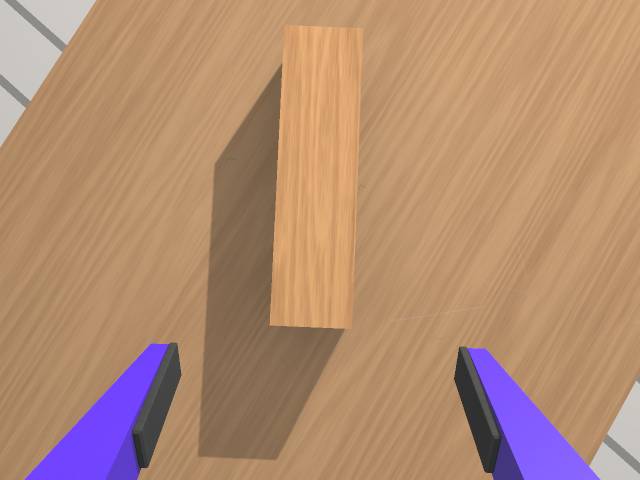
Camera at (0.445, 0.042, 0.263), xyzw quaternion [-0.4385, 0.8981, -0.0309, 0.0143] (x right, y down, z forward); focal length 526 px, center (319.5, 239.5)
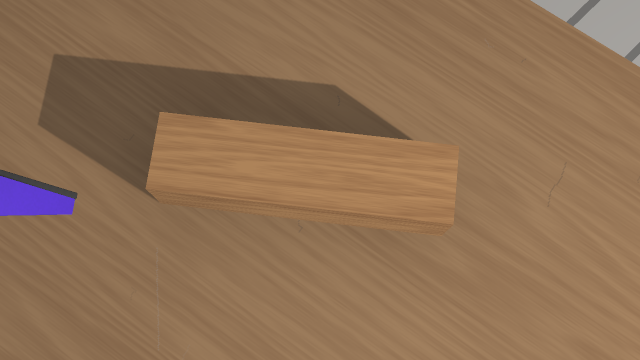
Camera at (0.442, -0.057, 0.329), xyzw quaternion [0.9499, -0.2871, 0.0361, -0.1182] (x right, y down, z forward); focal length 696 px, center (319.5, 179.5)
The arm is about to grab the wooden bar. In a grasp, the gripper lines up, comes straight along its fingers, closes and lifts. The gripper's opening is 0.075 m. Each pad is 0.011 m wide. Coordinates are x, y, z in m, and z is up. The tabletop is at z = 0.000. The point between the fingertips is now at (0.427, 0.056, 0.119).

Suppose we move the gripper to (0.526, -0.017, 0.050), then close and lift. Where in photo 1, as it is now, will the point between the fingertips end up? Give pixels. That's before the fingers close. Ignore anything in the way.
(310, 34)

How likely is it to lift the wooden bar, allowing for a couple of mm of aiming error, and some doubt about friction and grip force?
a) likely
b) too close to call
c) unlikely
c
